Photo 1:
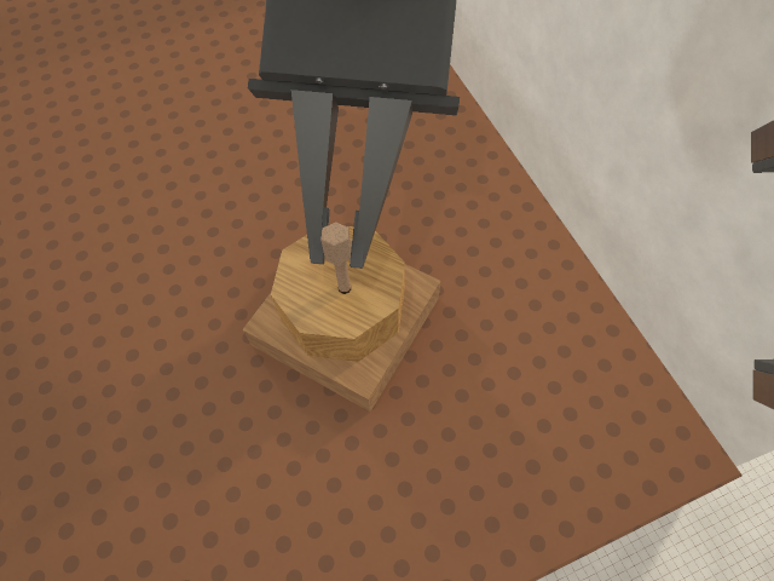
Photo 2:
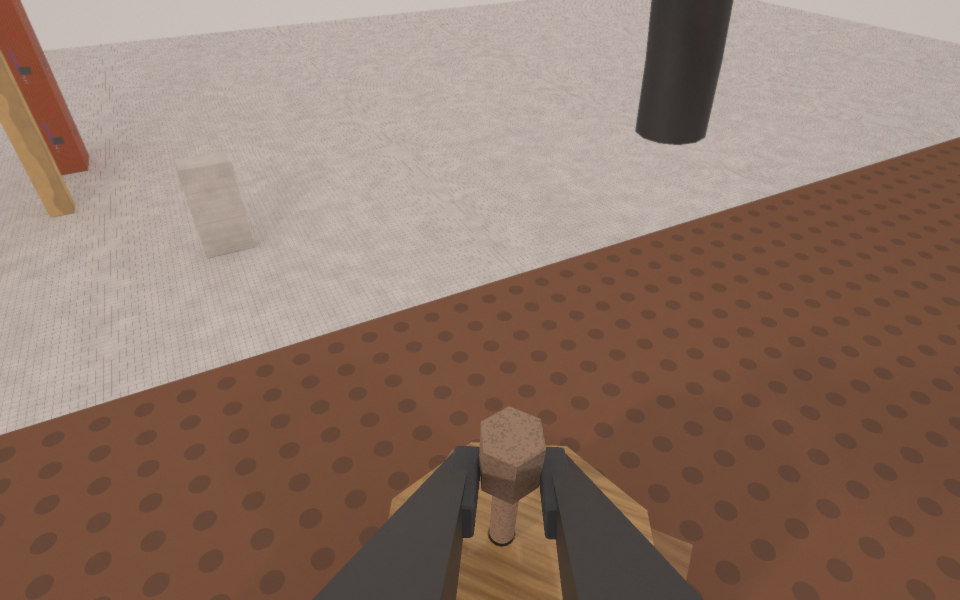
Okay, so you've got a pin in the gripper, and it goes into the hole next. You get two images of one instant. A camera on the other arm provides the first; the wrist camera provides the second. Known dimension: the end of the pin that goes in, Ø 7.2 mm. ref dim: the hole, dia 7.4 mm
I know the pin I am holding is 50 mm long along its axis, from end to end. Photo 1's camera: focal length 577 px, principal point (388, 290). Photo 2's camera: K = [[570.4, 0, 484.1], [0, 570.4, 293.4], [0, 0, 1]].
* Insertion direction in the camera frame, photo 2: [0.00, 0.80, 0.60]
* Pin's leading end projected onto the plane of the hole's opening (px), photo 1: (344, 288)
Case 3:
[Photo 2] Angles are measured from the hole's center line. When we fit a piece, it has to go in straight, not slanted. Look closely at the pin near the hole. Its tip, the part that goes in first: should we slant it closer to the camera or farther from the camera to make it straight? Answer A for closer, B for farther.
A
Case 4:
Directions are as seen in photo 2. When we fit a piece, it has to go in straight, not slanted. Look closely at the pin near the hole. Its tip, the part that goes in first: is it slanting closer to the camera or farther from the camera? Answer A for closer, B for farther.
B
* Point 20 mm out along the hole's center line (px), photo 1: (341, 271)
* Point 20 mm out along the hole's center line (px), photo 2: (502, 492)
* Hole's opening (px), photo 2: (501, 533)
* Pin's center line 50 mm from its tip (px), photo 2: (513, 434)
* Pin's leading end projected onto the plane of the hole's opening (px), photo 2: (501, 533)
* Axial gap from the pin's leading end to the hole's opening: 0.4 mm
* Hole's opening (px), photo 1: (344, 288)
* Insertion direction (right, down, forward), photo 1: [0.02, 0.48, 0.87]
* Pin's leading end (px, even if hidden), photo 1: (344, 287)
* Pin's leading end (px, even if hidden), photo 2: (501, 532)
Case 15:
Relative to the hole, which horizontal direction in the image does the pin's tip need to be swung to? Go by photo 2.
Right
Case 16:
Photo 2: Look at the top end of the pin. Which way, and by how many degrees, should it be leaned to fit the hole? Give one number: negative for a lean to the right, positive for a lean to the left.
+2°
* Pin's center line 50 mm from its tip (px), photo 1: (334, 233)
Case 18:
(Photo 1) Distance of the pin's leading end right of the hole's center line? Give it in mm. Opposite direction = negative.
0.0
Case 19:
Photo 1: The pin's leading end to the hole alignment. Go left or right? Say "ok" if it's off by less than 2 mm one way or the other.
ok
